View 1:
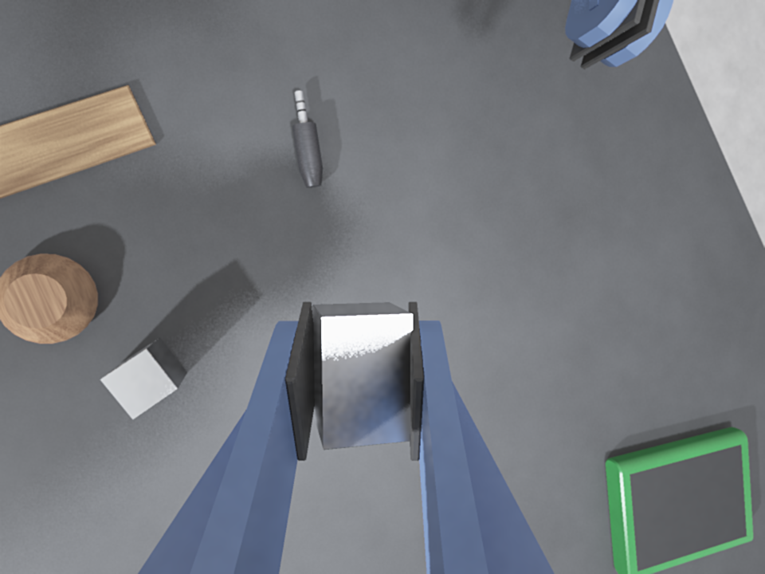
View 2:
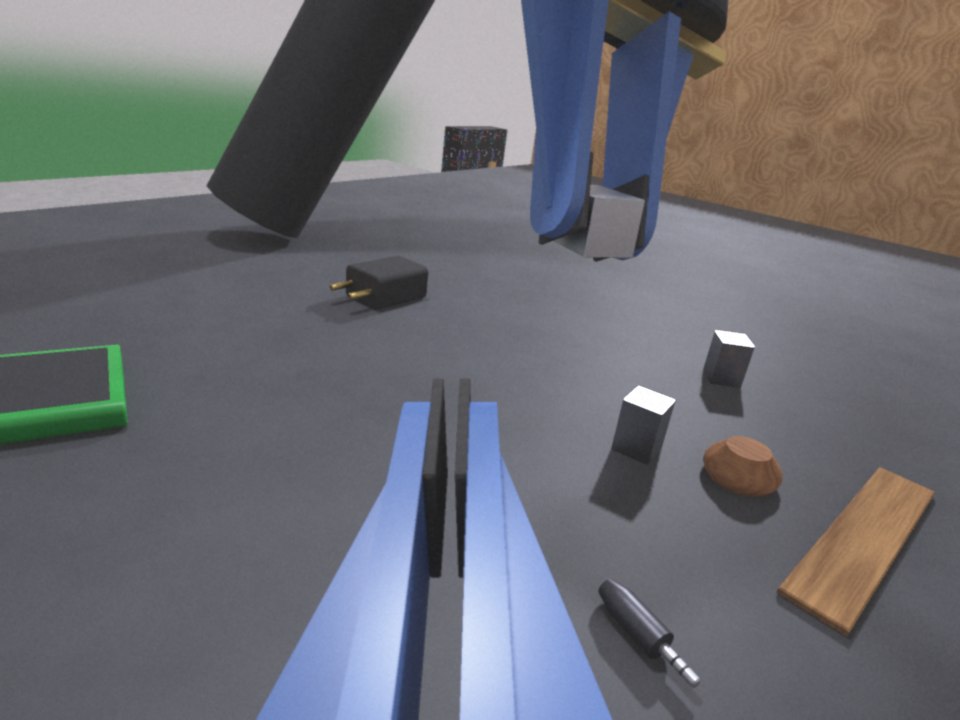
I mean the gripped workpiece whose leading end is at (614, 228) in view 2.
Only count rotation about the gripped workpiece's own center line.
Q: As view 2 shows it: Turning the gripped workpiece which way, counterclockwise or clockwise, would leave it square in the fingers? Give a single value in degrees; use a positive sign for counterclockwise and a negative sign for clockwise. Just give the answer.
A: -14
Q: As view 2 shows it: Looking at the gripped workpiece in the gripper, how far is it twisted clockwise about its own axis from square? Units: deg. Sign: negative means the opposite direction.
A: -14
